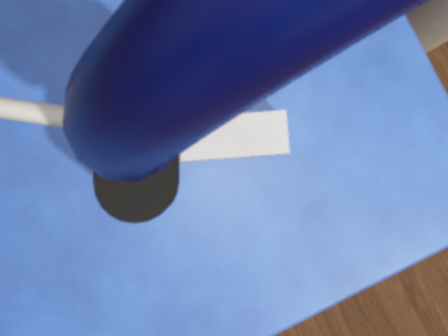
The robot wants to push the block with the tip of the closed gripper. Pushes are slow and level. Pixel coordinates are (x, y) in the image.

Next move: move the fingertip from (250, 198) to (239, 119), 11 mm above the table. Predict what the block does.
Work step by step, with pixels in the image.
In the image, it goes mostly up.
The center of mass is at (230, 137).
The push's line passes right of the center of mass.
Pushing up, right of the center of mass, turns it counterclockwise.
Answer: It slides, and turns counterclockwise by about 50° (seen from above).
